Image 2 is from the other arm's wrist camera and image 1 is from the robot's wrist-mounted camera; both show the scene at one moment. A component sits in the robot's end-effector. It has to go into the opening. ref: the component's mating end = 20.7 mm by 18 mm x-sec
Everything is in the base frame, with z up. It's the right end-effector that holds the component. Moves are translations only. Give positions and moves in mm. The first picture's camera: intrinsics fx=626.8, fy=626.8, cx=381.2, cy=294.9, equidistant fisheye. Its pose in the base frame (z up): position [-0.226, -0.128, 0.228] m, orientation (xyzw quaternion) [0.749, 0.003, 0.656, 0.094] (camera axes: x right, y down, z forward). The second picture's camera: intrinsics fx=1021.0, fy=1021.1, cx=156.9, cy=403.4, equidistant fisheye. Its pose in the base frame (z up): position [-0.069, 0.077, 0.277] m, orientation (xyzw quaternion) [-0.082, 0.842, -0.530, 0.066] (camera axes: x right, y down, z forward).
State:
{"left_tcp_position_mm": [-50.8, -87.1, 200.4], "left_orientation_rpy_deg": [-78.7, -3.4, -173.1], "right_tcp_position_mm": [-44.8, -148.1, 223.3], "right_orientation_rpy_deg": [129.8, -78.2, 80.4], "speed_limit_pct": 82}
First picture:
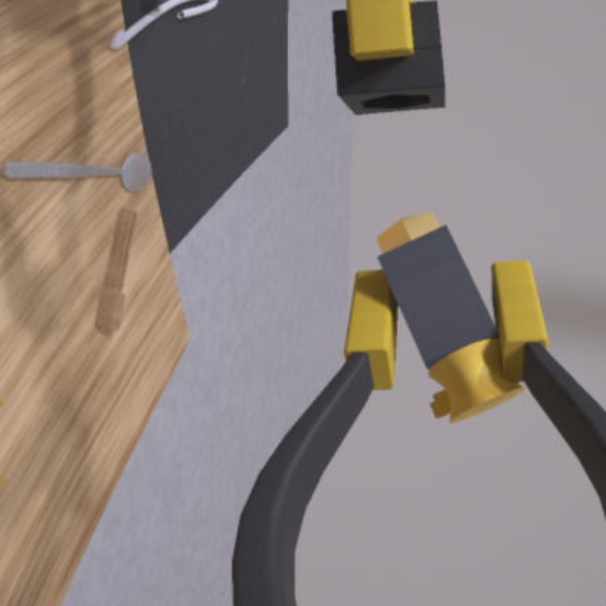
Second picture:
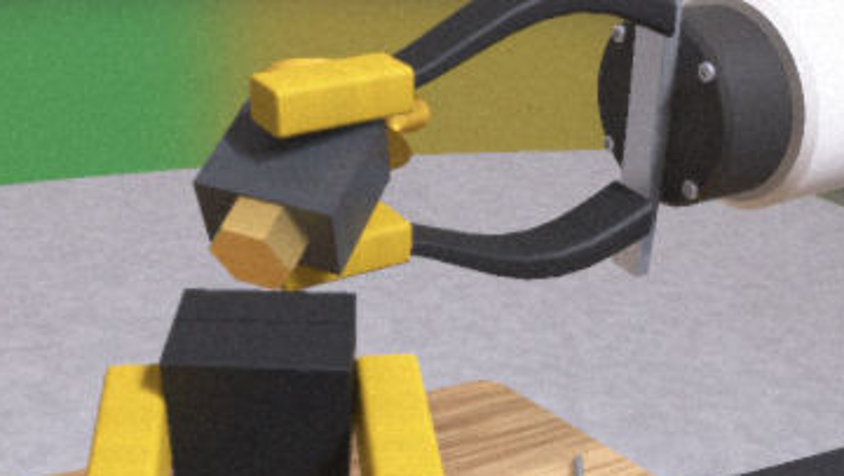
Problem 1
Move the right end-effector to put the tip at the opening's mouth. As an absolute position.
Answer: [-53.9, -112.4, 216.6]
